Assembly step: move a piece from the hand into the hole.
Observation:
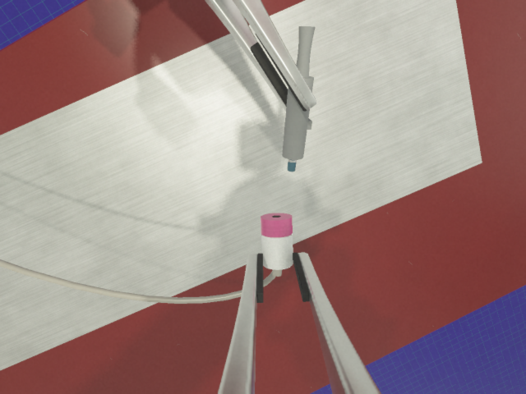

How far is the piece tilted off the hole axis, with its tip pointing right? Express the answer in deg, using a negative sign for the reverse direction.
-6
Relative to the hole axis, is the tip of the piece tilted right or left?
left
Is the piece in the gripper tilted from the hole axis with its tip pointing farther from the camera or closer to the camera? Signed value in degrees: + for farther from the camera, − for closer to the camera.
21
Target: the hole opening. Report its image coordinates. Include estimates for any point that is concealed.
[276, 216]
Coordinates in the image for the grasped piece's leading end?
[291, 170]
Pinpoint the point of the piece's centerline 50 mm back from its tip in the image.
[304, 48]
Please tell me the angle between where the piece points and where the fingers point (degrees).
40 degrees
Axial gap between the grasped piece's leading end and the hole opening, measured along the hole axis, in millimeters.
21.8 mm
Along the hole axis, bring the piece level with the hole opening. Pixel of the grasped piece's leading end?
[292, 215]
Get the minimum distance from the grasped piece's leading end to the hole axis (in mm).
7.8 mm
